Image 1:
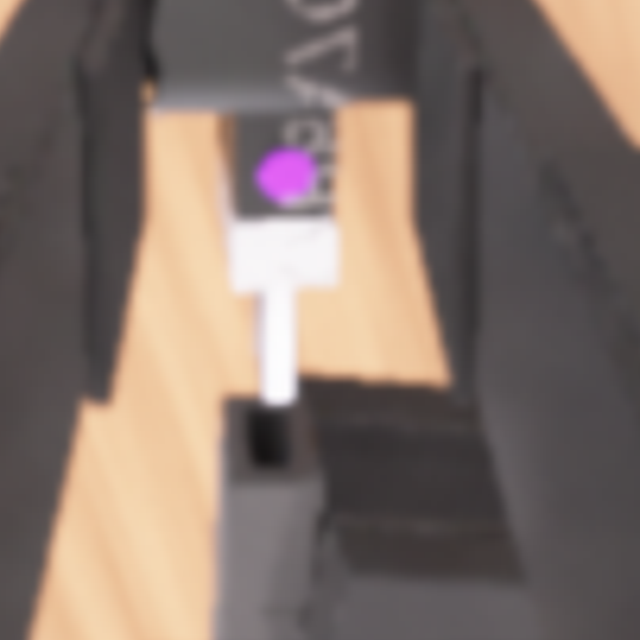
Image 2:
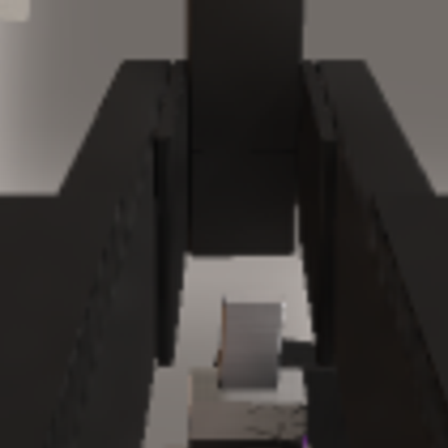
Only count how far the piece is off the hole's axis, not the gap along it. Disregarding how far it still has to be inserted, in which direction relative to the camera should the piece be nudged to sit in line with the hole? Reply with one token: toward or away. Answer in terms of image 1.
away

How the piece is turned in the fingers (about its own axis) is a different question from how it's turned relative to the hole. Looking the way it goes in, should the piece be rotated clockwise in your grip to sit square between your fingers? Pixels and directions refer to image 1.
Yes

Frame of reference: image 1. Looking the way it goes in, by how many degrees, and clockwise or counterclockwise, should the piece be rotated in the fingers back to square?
It should be rotated 7° clockwise back to square.

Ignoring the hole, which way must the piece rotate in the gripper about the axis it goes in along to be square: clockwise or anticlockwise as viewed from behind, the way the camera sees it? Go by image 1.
clockwise

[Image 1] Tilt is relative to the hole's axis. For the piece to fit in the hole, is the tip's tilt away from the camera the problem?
No

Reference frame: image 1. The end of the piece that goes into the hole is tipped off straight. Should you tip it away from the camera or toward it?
away

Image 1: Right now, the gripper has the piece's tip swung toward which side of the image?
Right

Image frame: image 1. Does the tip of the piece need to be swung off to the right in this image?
No.
